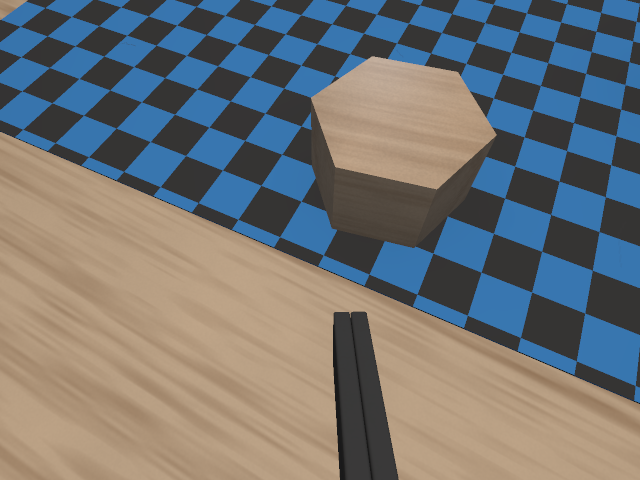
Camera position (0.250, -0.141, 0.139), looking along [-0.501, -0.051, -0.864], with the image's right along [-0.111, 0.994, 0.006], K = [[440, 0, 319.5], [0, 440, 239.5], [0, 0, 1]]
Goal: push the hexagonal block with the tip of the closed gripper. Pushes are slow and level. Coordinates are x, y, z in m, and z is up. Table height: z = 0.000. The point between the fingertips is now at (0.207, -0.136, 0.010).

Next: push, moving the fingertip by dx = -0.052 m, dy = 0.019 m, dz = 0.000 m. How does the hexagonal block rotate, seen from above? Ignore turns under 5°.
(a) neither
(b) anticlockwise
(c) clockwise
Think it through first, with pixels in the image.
The push goes from (349, 334) to (414, 201).
In the image, it goes mostly up.
The center of mass is at (393, 152). Projected to the push's height, it's at (390, 165).
The push's line passes right of the center of mass.
Pushing up, right of the center of mass, turns it counterclockwise.
Answer: b

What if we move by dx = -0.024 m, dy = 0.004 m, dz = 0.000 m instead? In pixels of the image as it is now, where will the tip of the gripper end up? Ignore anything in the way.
(366, 264)
